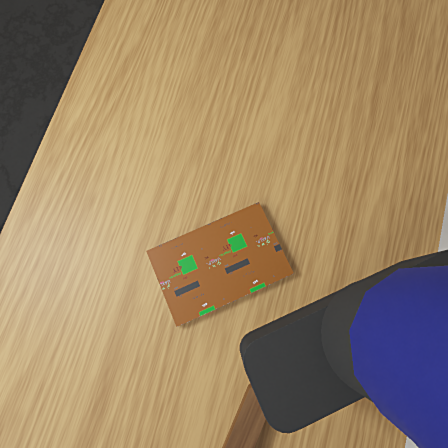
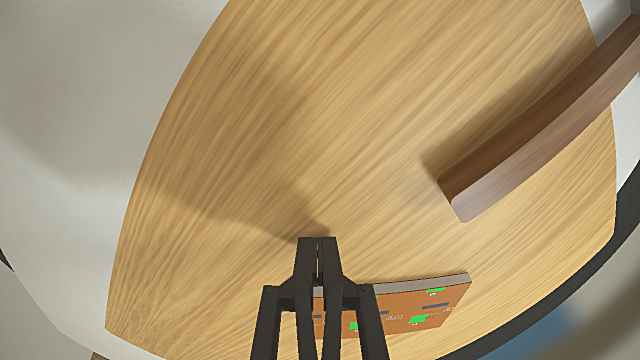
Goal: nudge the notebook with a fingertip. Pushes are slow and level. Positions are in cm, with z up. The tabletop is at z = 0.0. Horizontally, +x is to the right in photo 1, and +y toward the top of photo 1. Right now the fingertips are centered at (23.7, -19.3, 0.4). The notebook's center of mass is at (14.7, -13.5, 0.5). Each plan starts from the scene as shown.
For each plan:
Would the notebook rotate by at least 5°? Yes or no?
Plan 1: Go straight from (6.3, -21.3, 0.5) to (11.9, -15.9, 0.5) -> No
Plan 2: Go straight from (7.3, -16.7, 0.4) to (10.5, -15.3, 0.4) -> No
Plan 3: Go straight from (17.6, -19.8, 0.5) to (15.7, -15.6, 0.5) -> No
